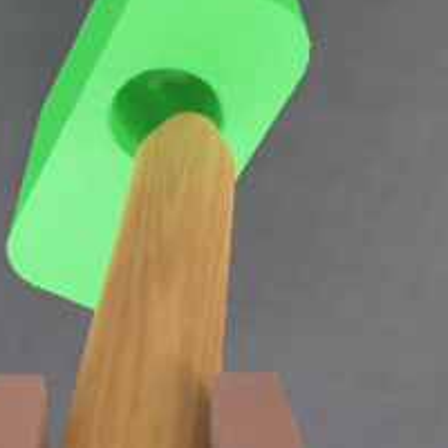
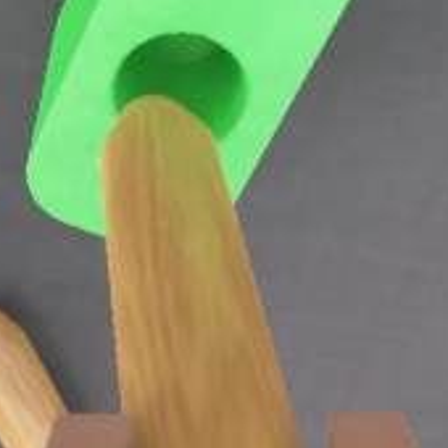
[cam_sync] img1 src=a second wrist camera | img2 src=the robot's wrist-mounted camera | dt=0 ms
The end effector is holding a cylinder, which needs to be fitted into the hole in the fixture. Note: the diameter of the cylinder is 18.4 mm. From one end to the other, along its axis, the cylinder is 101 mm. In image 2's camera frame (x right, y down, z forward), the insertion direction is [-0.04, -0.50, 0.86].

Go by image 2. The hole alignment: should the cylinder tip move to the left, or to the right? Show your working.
Leading end at (152, 127), hole at (180, 95)
Gap along the axis ≈ 9.0 mm
Pushed straight in, it lands at (153, 101)
Its miss has a component of 26.9 px to the left
Scale that way ≈ 5.93 px/mm
Offset = 26.9 / 5.93 = 4.5 mm
=> right
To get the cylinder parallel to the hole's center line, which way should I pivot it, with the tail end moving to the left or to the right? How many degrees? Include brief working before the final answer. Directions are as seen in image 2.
Leading end at (152, 127)
50 mm back along its center line: (188, 318)
If it were straight, that would be at (149, 320)
The difference has a component of 38.7 px to the right
At about 8.09 px/mm, that's 38.7 / 8.09 = 4.8 mm
Its tail end leans asin(4.8 / 50) = 6° that way, so its leading end points to the left
=> 6 deg left
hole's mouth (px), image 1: (165, 121)
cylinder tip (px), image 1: (189, 139)
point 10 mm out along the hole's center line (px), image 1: (165, 145)
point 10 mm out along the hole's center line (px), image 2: (181, 124)
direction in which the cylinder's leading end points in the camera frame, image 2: [-0.13, -0.50, 0.86]
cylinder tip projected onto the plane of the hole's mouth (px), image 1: (188, 117)
